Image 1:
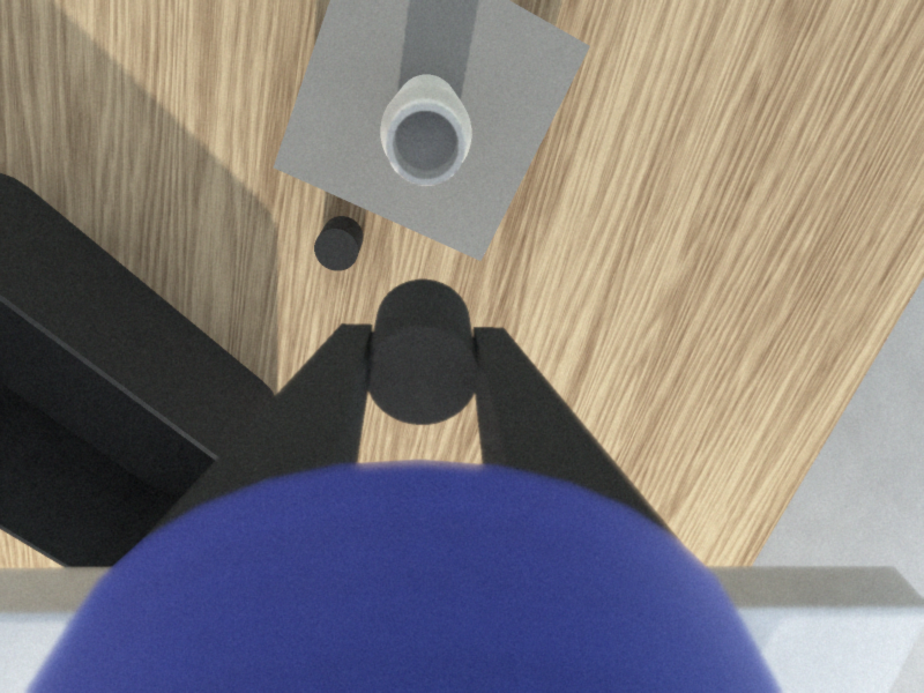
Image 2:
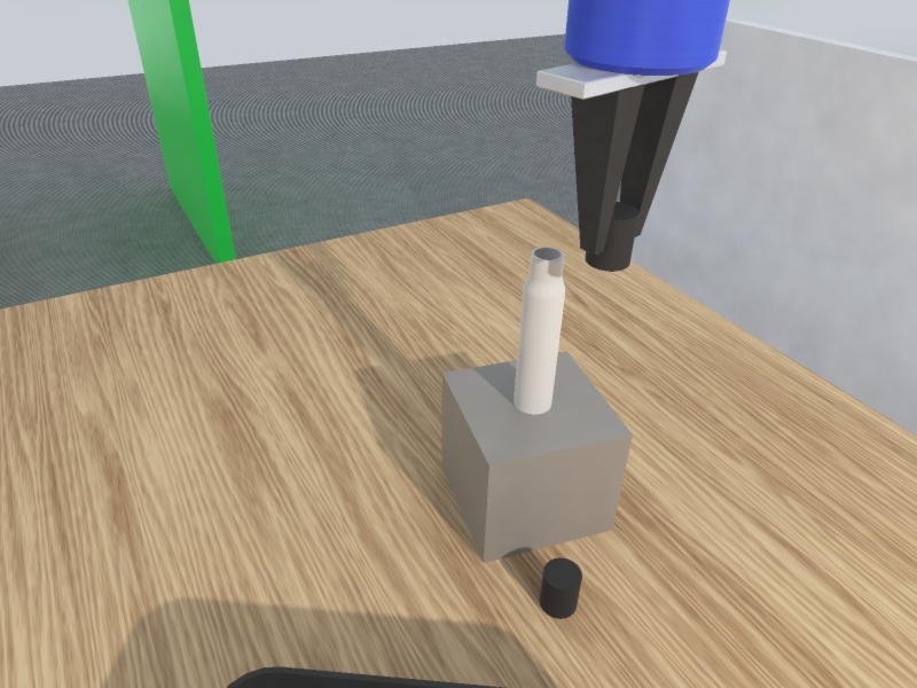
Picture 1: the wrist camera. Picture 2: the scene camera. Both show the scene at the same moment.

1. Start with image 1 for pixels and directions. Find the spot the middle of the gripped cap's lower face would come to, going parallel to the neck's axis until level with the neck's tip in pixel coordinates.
(423, 305)
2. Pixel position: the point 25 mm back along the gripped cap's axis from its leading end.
(422, 374)
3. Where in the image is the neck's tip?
(425, 145)
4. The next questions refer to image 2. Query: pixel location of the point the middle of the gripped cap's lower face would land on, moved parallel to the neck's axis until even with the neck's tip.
(604, 280)
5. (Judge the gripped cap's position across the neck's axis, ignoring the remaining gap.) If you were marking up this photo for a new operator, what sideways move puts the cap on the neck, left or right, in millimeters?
Left, 30 mm
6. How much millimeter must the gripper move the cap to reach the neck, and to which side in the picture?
30 mm to the left
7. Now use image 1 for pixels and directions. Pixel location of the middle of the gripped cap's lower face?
(423, 322)
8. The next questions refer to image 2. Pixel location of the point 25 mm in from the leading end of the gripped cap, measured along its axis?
(614, 212)
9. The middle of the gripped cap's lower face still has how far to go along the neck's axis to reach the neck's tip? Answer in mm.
11 mm
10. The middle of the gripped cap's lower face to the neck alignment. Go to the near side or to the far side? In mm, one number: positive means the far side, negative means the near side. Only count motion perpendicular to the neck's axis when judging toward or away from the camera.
23
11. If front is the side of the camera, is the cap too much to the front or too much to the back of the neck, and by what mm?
Too much to the front, 23 mm.
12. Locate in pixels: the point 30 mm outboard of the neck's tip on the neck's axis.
(553, 199)
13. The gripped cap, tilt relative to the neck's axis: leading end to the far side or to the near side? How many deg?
0°
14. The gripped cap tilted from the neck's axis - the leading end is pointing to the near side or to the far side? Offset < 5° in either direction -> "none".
none
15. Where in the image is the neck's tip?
(547, 253)
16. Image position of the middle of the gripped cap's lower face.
(607, 261)
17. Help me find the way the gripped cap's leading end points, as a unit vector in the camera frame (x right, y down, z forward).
[-0.02, 0.82, 0.57]
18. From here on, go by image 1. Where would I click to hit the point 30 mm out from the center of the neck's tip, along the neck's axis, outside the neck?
(425, 169)
